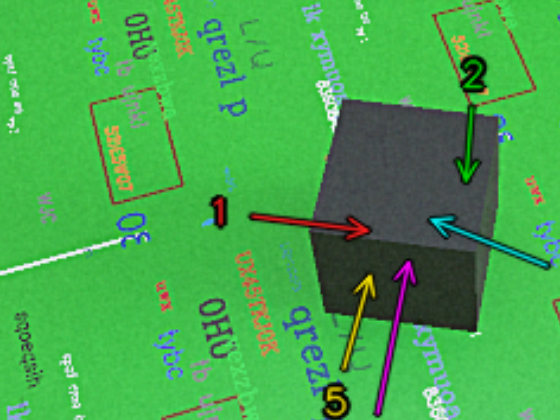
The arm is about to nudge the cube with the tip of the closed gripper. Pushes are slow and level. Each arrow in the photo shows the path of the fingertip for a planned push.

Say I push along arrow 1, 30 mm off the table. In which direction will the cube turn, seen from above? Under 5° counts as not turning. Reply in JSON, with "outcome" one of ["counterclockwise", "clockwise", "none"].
{"outcome": "counterclockwise"}
